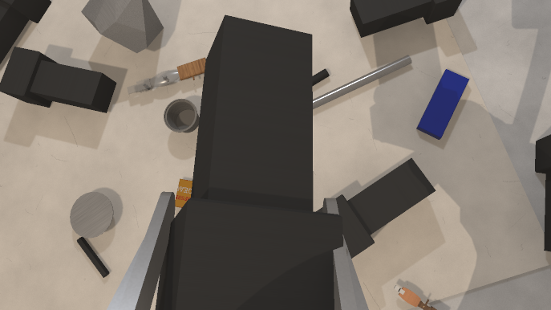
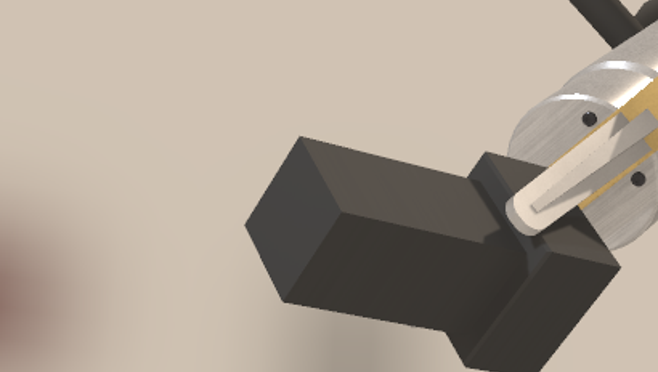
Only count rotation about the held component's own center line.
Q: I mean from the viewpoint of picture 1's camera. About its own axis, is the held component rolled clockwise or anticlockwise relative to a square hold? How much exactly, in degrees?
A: clockwise, 17°

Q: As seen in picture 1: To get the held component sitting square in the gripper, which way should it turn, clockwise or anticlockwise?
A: anticlockwise

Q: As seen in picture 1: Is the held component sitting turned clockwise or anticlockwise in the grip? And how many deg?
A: clockwise, 17°

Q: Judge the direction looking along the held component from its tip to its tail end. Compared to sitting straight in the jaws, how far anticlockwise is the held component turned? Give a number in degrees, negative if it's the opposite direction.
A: 17
